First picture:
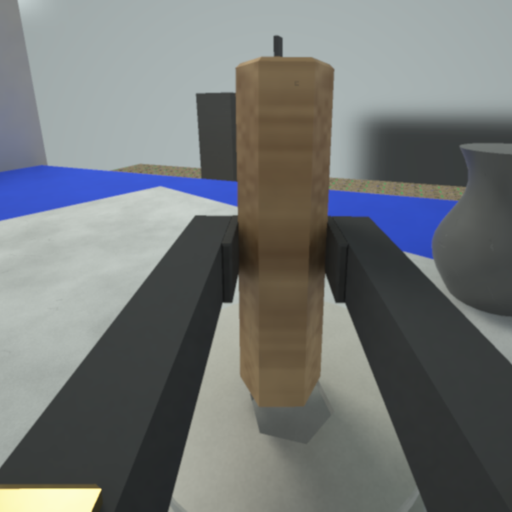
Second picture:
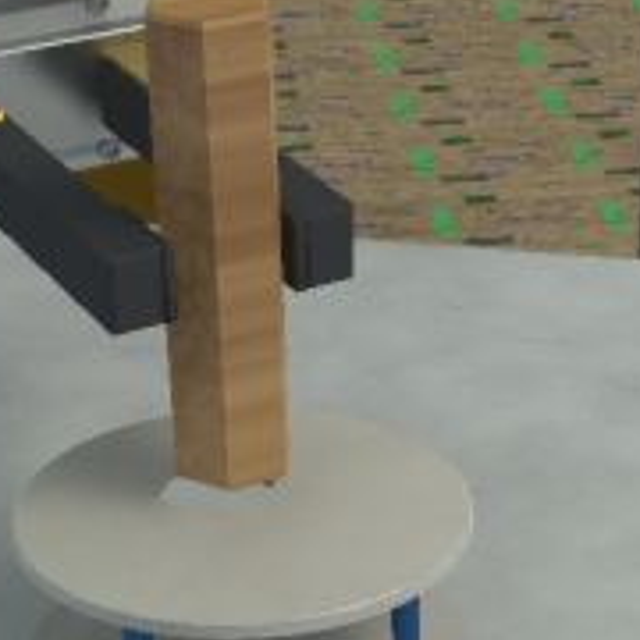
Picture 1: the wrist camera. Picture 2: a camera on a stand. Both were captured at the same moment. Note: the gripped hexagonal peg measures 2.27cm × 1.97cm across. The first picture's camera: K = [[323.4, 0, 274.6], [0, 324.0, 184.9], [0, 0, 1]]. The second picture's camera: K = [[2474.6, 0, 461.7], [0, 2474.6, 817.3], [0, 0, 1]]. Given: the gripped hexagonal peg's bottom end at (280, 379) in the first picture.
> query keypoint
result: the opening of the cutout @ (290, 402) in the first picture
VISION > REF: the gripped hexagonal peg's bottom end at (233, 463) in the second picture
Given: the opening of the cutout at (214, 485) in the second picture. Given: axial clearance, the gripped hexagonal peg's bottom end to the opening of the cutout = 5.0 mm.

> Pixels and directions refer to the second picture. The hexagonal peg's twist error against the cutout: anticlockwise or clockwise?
The twist error is anticlockwise.

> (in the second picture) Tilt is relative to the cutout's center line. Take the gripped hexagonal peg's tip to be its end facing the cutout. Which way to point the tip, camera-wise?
Toward the camera.

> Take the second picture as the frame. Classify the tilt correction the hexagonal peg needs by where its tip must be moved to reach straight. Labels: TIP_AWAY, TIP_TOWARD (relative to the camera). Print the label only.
TIP_TOWARD

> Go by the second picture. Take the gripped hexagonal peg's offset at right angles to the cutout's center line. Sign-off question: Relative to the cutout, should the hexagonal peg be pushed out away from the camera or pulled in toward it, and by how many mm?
Out away from the camera, 1.5 mm

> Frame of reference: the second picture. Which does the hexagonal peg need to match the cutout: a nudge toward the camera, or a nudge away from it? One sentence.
It needs a nudge away from the camera.
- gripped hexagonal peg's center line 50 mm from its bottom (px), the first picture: (282, 208)
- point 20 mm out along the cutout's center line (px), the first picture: (290, 340)
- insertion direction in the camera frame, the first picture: [0.01, 0.97, 0.24]
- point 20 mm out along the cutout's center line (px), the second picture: (208, 384)
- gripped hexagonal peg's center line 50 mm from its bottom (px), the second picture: (219, 202)
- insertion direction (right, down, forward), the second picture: [-0.01, 0.82, 0.57]
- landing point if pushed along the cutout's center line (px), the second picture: (235, 488)
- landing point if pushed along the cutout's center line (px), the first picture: (280, 393)
